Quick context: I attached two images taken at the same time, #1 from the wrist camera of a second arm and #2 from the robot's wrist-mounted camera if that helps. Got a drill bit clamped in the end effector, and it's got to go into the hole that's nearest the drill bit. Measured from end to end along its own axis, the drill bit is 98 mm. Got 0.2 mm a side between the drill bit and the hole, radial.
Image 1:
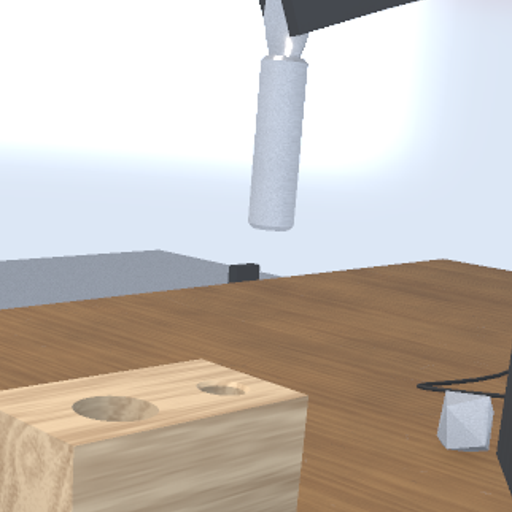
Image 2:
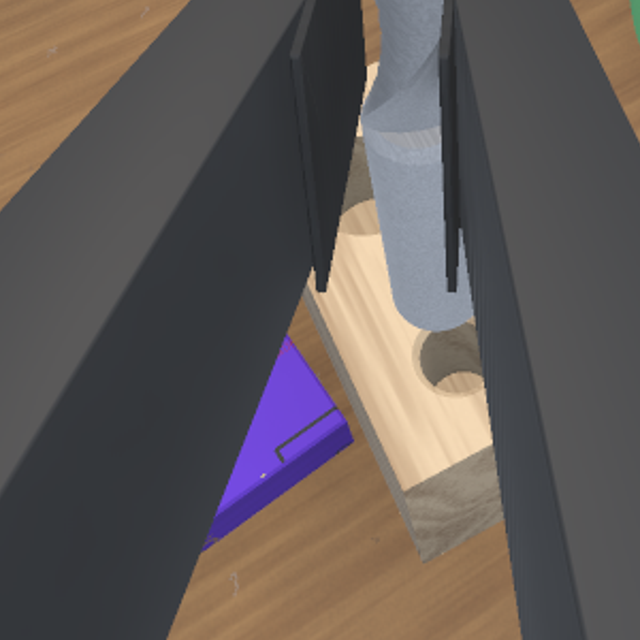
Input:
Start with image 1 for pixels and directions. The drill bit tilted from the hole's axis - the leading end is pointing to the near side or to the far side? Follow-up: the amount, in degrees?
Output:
1° to the near side
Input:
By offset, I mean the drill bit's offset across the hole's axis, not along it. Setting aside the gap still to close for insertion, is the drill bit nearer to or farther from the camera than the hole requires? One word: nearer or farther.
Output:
farther
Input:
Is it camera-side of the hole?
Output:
No.
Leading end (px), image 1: (270, 228)
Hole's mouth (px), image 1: (223, 387)
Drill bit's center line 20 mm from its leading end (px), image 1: (276, 152)
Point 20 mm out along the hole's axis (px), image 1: (228, 318)
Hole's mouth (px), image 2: (456, 353)
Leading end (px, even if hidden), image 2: (438, 291)
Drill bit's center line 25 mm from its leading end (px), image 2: (428, 198)
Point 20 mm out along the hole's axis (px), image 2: (450, 303)
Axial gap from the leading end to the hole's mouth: 45.0 mm
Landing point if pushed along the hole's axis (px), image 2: (454, 410)
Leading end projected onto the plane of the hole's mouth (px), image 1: (256, 387)
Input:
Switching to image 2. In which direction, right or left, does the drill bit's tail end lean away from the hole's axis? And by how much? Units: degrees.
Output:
1° right
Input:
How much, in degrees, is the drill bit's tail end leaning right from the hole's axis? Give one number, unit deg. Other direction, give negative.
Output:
1
